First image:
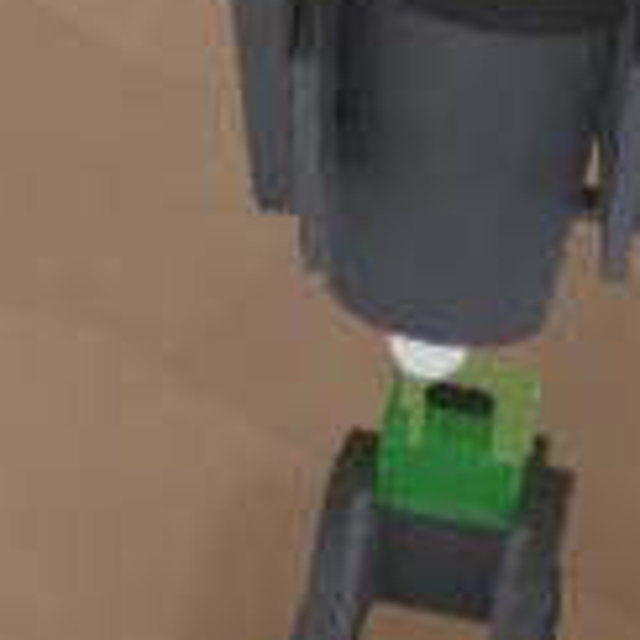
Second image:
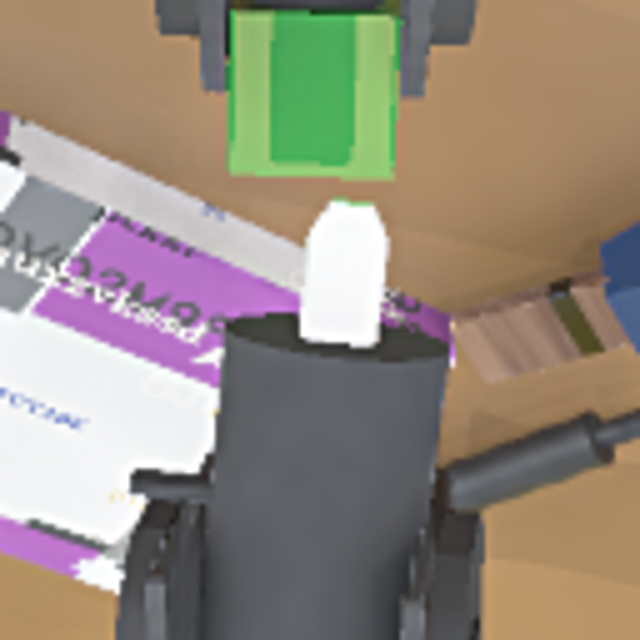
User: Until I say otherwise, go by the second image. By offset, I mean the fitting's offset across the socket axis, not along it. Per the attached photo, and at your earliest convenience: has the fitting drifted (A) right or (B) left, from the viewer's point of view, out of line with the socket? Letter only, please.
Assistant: A

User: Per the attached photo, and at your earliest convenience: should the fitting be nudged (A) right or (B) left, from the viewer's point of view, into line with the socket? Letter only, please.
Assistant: B

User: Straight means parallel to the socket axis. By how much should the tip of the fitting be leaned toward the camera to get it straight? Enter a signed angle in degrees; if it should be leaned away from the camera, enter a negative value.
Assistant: 4°

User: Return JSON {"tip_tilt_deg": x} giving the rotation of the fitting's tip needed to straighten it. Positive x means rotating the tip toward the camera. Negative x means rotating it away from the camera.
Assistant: {"tip_tilt_deg": 4}

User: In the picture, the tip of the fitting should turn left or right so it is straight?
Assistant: left

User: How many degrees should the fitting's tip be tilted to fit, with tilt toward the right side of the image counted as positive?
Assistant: -4°
